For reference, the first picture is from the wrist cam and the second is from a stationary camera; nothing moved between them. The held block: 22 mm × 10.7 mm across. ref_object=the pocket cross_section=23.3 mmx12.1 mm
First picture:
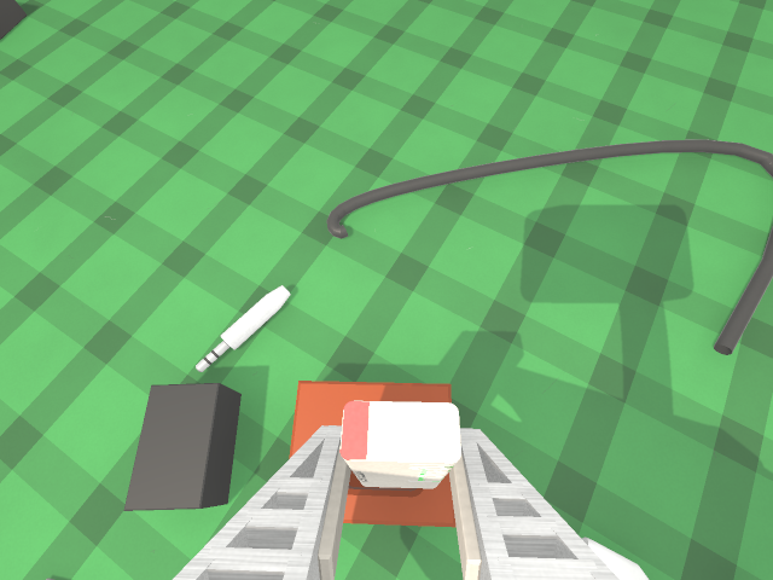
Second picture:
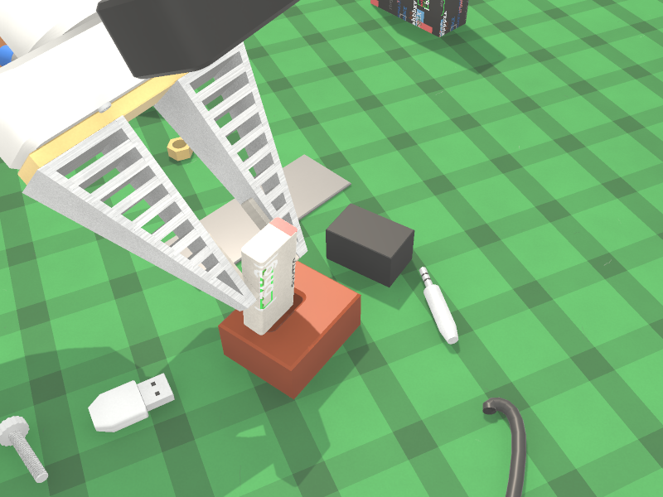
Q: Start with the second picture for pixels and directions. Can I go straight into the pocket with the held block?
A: Not yet. Tilt the held block's tail end 4° to the left and 5° further from the camera, pivoting on its leading end. Move the held block 3.9 mm to the right and 4.1 mm further from the camera. Then push it straight in.
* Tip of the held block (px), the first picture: (399, 467)
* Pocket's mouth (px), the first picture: (380, 466)
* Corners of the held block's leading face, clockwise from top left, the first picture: (362, 446), (437, 448), (438, 488), (360, 486)
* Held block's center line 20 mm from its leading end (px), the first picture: (399, 455)
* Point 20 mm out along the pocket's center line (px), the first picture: (376, 465)
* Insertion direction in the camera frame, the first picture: [0.03, 0.42, 0.91]
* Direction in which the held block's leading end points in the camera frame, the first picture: [0.02, 0.52, 0.85]
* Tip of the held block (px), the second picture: (268, 312)
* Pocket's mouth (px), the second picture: (277, 307)
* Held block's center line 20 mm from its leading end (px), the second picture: (269, 284)
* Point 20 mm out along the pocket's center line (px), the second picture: (273, 275)
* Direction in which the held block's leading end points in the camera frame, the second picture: [-0.07, 0.64, 0.76]
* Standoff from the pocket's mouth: 1.9 mm
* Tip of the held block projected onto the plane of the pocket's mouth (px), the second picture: (269, 315)
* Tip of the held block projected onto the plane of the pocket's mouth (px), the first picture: (399, 467)
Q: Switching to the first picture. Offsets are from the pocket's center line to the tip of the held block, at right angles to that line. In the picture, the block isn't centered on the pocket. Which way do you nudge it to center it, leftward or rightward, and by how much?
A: Leftward, 5.6 mm
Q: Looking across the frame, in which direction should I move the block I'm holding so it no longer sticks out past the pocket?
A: To the left.
